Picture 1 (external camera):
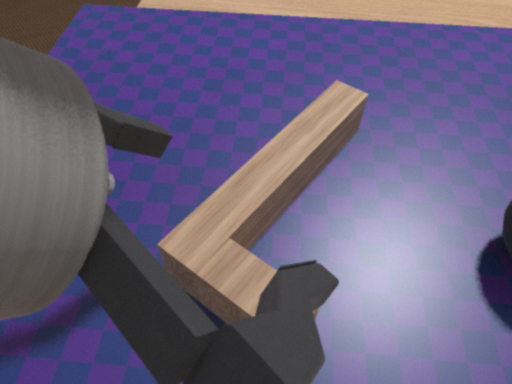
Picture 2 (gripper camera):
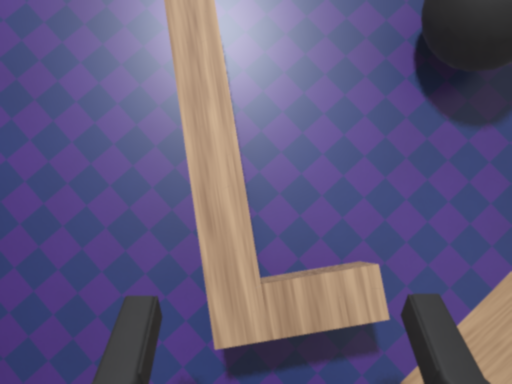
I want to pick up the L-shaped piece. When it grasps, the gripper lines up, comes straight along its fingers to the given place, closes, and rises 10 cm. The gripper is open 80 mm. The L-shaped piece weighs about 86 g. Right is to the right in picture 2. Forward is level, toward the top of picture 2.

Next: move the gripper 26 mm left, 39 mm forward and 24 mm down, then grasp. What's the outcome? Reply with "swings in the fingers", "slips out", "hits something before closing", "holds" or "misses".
misses

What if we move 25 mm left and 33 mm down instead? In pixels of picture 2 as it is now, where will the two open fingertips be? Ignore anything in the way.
[115, 294] and [311, 292]

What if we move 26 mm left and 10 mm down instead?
[93, 302] and [320, 300]

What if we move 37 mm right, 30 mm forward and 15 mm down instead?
[269, 217] and [482, 216]

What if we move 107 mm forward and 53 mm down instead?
[190, 65] and [354, 65]

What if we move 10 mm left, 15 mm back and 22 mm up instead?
[104, 375] and [401, 373]

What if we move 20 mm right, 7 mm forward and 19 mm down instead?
[226, 279] and [438, 277]
